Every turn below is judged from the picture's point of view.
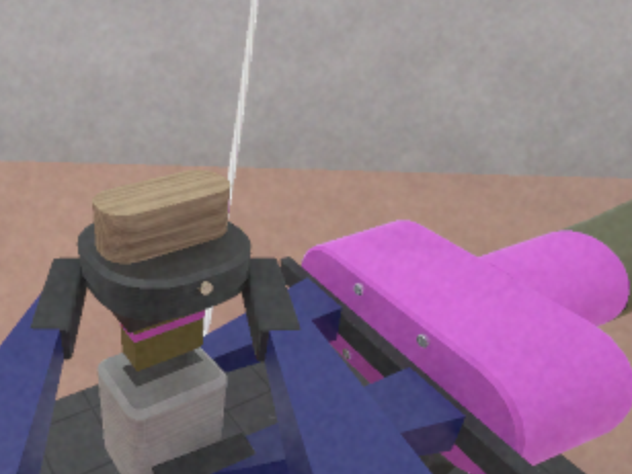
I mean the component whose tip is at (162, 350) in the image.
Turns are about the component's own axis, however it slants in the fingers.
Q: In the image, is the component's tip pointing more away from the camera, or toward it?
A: Away
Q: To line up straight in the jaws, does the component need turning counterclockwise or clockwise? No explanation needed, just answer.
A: Clockwise
